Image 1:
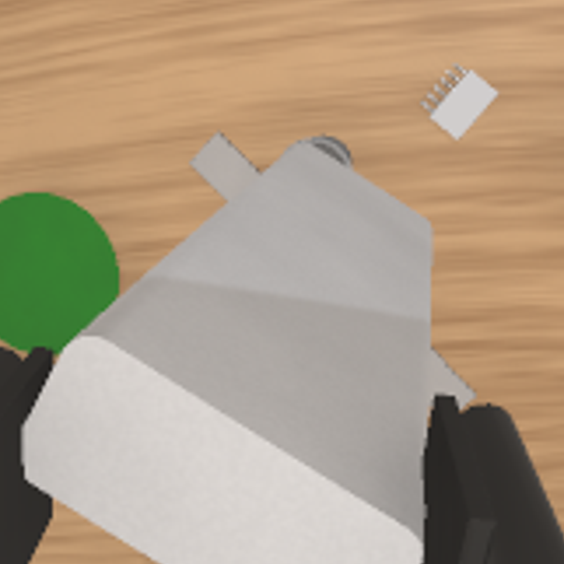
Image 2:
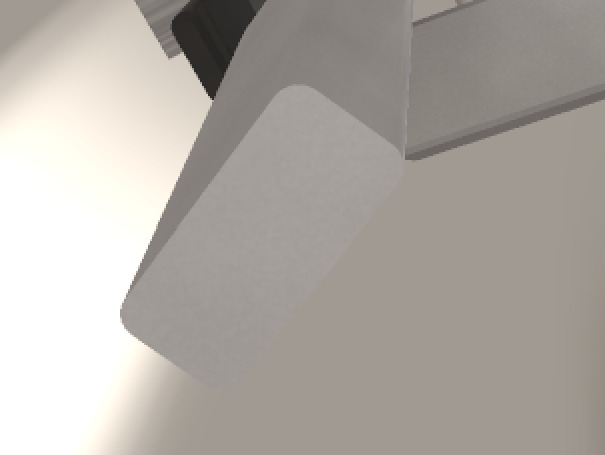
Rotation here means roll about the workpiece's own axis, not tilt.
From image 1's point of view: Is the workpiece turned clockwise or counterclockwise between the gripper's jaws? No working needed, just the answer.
Clockwise
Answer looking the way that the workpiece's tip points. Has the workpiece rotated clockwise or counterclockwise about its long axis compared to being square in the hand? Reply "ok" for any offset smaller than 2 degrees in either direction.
Clockwise
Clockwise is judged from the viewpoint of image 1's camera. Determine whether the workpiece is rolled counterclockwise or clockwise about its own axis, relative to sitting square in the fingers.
Clockwise
